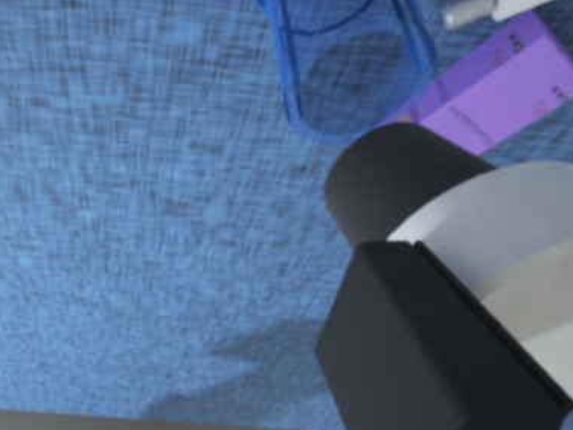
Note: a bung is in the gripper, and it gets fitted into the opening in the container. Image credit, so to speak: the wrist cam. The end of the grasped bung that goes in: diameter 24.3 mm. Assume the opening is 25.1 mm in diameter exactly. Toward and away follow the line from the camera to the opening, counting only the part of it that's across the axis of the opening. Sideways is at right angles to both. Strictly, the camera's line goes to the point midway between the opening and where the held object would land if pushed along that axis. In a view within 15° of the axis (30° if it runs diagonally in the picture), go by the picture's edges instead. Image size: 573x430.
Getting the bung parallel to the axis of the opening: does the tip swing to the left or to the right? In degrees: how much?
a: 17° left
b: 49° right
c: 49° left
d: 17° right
d

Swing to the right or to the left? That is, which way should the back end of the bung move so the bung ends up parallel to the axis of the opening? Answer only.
Left

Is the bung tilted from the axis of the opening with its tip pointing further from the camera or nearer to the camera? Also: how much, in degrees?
Further, 11°
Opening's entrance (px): [356, 89]
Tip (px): [380, 178]
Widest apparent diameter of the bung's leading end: 130 px
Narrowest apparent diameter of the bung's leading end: 85 px
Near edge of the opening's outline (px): [343, 41]
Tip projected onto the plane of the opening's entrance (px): [356, 89]
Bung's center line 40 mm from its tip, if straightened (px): [430, 368]
